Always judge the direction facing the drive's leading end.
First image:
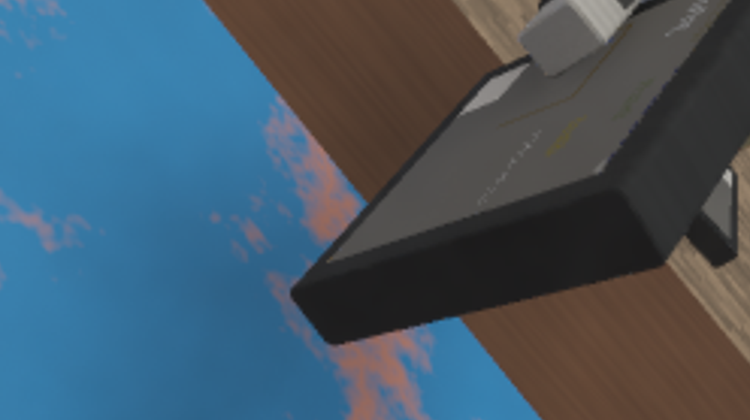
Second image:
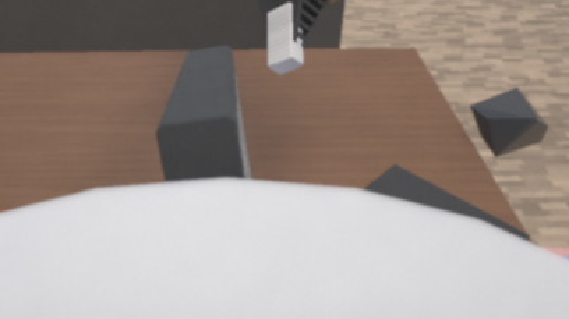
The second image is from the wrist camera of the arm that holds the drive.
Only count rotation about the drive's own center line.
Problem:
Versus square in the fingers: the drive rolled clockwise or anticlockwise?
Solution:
Clockwise
